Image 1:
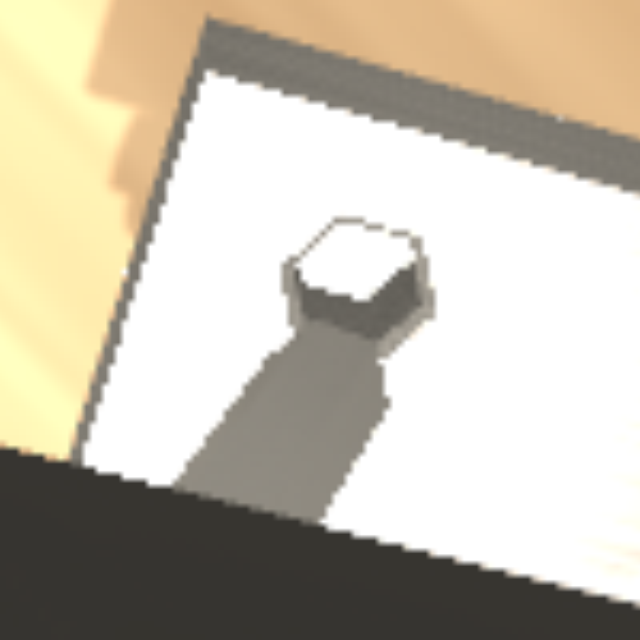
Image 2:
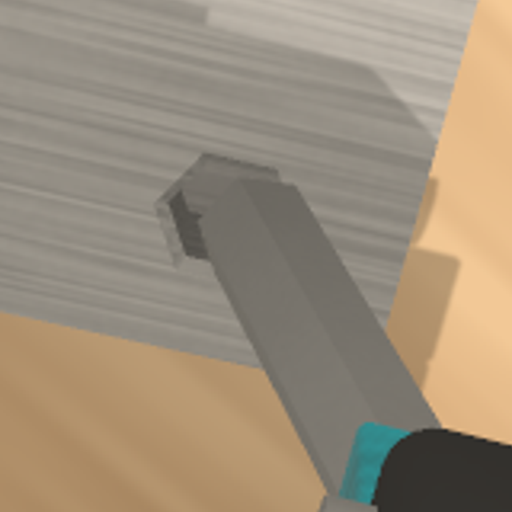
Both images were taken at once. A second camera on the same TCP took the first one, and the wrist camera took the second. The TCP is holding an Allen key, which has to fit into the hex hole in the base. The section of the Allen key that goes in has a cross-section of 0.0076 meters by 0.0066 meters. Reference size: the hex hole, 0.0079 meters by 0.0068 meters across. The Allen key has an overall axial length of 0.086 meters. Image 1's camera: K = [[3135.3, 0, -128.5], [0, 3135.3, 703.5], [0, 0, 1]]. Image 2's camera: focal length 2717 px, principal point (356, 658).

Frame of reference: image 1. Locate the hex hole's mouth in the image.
(358, 291)
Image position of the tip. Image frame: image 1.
(327, 380)
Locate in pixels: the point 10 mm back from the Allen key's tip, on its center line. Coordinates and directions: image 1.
(291, 435)
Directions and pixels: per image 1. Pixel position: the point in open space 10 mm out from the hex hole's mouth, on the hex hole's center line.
(365, 354)
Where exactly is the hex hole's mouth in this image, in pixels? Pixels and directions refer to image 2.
(226, 220)
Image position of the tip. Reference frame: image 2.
(252, 226)
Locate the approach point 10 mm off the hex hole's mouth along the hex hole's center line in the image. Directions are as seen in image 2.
(225, 278)
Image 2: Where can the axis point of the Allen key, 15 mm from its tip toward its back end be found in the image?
(312, 331)
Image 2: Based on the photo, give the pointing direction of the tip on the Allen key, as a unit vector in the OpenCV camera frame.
[-0.26, -0.54, 0.80]
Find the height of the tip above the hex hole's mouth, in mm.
8 mm
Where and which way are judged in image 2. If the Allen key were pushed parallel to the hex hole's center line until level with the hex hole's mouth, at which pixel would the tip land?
(252, 183)
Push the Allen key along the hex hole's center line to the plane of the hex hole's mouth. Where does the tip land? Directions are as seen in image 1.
(323, 332)
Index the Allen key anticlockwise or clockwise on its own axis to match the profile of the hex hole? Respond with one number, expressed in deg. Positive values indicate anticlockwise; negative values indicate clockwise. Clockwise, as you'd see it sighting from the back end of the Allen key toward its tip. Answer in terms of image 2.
0
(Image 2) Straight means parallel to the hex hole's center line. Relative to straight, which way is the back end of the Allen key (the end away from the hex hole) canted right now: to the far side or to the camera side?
Far side
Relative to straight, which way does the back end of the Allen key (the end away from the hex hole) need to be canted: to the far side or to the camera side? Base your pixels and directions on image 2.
Camera side
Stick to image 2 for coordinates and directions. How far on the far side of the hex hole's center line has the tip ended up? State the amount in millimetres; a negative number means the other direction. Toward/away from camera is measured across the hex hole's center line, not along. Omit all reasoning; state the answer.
-3
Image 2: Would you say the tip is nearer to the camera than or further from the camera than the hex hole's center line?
Nearer
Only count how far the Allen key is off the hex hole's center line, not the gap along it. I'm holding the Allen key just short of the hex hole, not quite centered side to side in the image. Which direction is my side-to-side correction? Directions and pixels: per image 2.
Leftward.
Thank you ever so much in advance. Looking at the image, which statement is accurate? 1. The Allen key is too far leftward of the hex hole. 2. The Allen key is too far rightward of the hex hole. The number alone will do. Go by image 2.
2
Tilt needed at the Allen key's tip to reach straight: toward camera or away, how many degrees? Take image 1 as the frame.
Toward, 6°
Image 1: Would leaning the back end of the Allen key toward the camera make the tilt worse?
Yes
